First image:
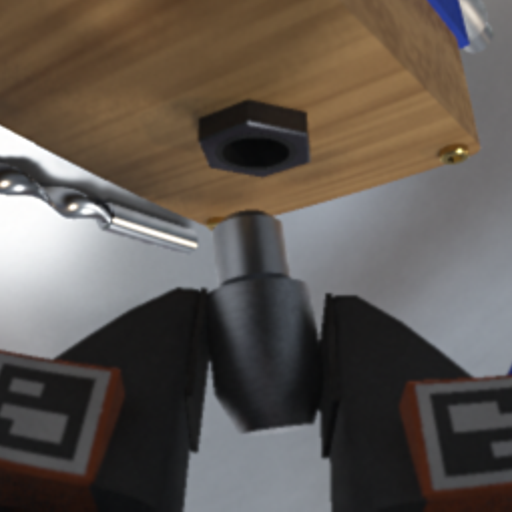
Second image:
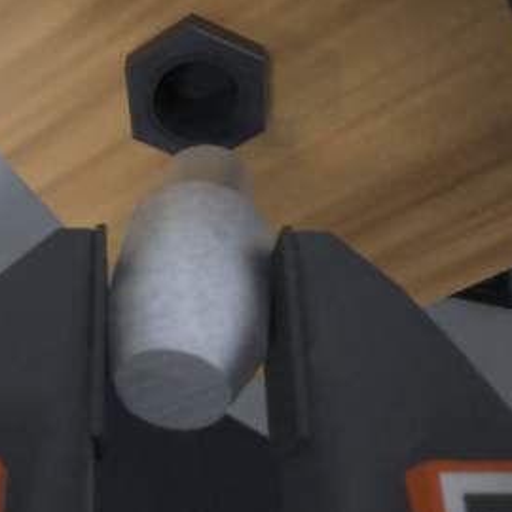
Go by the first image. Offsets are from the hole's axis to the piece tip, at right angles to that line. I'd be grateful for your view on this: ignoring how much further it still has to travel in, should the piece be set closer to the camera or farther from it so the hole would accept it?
farther
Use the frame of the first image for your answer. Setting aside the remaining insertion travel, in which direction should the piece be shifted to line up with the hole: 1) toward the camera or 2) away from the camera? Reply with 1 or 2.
2
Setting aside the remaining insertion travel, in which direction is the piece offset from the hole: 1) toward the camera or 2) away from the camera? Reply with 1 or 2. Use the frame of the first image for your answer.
1
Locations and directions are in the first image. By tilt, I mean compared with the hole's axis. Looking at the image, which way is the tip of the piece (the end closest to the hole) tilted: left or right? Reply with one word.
left
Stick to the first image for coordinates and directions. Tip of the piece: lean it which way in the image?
Right
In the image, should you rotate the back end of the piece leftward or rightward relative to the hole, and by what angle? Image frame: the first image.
Leftward, 7°
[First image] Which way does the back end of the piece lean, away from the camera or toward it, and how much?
Toward the camera, 2 degrees.
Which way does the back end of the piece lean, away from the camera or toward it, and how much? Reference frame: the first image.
Toward the camera, 2 degrees.
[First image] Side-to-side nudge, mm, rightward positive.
1.8 mm
